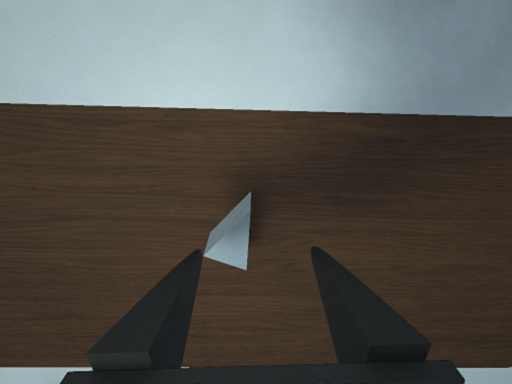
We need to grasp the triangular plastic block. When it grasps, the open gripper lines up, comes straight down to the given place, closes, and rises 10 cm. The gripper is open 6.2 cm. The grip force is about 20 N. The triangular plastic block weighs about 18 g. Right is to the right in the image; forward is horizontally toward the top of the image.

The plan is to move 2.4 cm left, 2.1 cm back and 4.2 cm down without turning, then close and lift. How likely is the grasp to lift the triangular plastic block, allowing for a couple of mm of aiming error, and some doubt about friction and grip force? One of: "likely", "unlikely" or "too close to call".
likely
